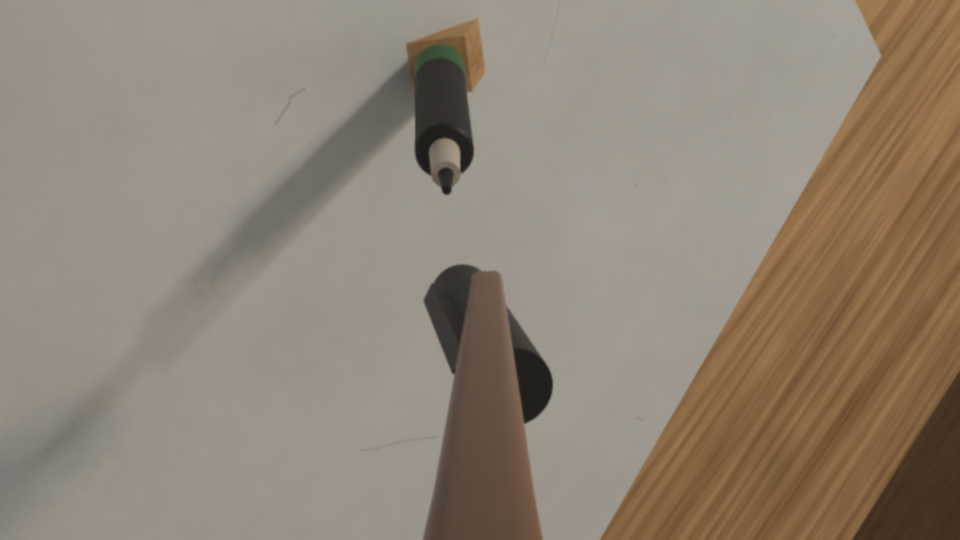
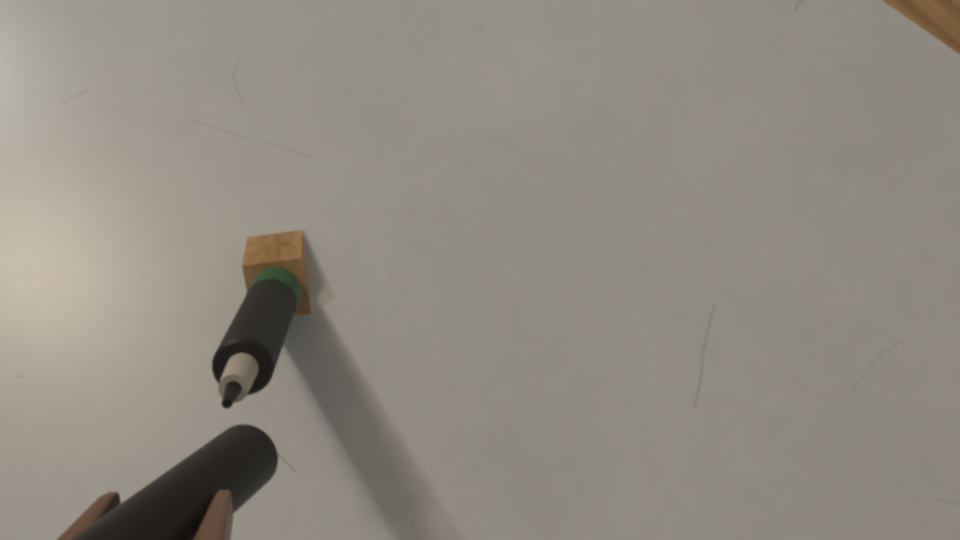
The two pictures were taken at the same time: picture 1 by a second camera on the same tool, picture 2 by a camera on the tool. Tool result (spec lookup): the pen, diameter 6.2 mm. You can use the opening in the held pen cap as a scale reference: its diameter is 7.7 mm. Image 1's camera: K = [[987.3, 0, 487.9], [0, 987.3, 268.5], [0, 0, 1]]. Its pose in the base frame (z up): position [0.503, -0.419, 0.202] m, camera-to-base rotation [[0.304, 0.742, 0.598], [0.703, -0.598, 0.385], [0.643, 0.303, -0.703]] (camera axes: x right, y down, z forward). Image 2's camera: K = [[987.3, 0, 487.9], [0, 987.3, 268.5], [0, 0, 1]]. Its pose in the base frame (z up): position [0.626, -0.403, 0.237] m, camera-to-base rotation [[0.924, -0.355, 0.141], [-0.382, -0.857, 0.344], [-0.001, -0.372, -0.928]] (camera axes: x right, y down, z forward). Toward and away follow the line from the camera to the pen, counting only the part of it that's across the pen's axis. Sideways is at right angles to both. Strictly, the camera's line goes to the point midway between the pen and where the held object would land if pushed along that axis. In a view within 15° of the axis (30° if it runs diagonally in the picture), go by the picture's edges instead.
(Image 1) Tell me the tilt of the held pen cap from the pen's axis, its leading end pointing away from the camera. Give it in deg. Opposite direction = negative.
14

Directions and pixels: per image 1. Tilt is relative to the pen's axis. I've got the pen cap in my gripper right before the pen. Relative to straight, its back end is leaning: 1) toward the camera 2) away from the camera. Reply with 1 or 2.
1

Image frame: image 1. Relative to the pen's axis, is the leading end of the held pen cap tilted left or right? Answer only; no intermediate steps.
Left

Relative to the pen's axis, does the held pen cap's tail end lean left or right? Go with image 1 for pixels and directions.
Right

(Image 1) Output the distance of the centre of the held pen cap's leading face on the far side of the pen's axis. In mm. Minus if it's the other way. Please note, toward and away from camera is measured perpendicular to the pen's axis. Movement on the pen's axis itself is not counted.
7.4

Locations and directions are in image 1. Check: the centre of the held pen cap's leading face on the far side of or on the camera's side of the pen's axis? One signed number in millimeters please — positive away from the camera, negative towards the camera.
7.4

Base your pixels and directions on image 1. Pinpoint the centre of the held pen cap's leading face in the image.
(461, 293)

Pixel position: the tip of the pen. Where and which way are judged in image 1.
(446, 190)

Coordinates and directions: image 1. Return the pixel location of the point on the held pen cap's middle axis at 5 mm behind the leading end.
(465, 302)

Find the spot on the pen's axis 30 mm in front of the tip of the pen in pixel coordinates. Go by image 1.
(451, 268)

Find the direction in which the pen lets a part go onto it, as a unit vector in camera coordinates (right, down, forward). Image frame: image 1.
[-0.06, -0.48, 0.87]

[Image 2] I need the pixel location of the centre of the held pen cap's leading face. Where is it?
(246, 456)

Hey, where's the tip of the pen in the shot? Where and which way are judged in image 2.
(226, 403)

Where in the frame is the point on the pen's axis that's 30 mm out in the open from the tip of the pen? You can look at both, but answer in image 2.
(193, 481)

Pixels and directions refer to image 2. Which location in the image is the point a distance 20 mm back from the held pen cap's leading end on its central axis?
(186, 504)

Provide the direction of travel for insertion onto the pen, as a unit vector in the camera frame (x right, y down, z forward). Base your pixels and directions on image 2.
[-0.09, -0.25, 0.96]

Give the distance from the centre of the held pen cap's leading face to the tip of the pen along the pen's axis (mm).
25.5

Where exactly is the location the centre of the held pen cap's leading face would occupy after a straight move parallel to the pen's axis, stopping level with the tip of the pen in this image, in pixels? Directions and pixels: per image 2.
(268, 393)

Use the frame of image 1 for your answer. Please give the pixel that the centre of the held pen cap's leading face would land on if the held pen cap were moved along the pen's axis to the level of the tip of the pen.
(456, 225)

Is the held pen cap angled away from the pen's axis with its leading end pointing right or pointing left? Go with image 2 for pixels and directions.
Right

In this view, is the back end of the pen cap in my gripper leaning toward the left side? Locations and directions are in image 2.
Yes
